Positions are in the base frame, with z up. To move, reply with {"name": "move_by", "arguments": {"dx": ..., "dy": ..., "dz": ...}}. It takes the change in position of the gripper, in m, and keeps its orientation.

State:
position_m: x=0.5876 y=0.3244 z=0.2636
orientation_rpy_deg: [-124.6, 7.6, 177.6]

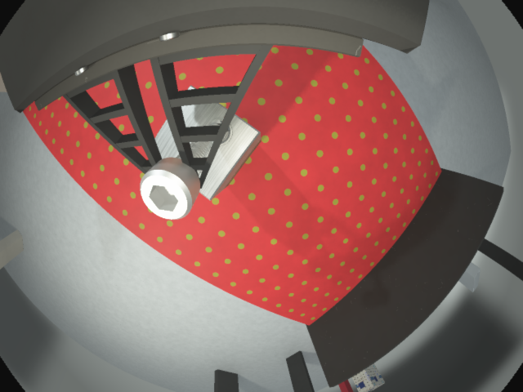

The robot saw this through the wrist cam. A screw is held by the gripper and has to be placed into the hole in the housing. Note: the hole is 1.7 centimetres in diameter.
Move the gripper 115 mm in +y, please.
{"name": "move_by", "arguments": {"dx": 0.0000, "dy": 0.1150, "dz": 0.0000}}
